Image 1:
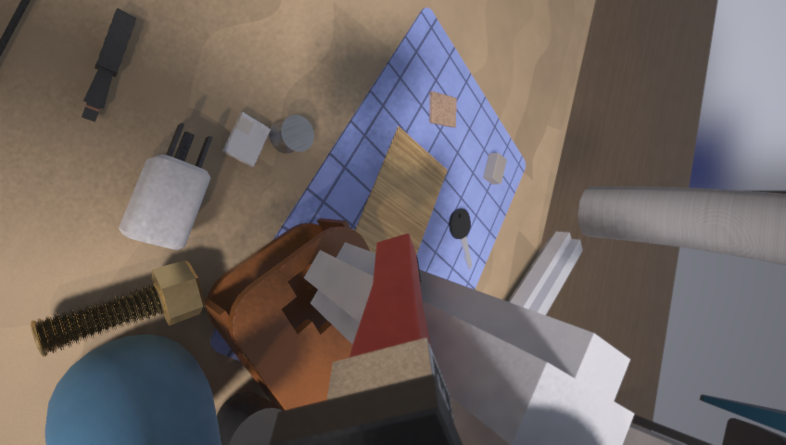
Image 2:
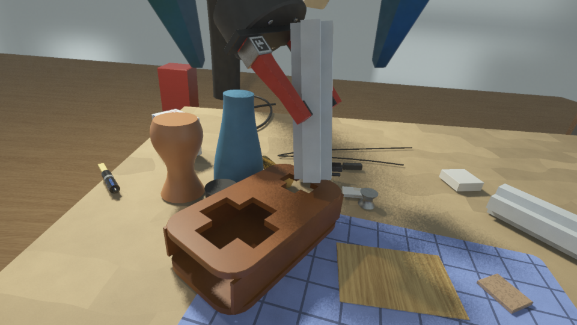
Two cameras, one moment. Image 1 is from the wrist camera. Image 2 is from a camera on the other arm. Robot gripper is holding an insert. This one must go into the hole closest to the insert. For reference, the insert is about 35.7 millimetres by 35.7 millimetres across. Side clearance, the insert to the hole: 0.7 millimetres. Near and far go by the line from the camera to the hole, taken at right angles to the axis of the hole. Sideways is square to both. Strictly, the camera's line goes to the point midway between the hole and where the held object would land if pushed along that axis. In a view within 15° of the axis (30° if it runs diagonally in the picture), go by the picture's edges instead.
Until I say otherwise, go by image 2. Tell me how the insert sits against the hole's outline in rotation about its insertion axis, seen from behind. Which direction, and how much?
Counterclockwise, 29 degrees

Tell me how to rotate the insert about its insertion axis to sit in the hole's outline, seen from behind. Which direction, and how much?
Clockwise, 29 degrees

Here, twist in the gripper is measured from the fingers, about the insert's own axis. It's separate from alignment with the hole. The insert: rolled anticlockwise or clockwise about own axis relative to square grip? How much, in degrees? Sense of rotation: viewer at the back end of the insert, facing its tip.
30 deg anticlockwise

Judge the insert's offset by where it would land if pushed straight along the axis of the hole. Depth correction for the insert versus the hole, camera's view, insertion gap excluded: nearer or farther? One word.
farther

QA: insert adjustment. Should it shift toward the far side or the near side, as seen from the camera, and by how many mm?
Far side, 1.9 mm

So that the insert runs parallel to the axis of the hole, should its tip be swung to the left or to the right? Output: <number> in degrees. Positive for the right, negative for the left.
-7

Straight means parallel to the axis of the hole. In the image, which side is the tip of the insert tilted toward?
Right

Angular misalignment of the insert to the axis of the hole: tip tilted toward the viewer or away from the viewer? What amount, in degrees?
11 deg toward

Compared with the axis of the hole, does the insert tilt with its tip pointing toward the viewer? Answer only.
yes
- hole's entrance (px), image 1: (317, 298)
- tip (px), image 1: (340, 278)
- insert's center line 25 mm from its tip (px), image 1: (359, 290)
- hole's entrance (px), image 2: (298, 182)
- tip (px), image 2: (313, 176)
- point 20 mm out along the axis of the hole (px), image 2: (300, 165)
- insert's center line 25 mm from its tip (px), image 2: (313, 152)
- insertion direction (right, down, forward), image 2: [-0.08, 0.89, 0.46]
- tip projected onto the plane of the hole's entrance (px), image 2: (312, 185)
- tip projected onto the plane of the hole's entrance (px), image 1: (330, 275)
